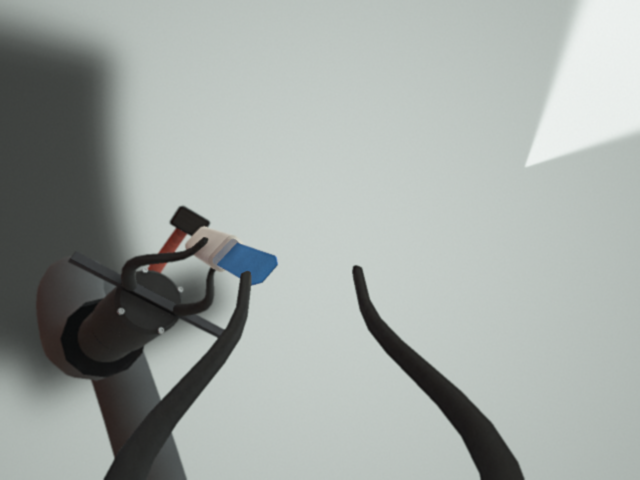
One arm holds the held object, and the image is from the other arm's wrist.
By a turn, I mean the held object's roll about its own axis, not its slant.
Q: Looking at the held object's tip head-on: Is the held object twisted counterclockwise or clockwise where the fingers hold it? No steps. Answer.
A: Clockwise
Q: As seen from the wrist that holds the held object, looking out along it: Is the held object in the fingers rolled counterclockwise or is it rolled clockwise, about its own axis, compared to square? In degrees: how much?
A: 10 degrees counterclockwise
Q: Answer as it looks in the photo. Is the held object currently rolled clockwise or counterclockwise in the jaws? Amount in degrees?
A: 10 degrees clockwise
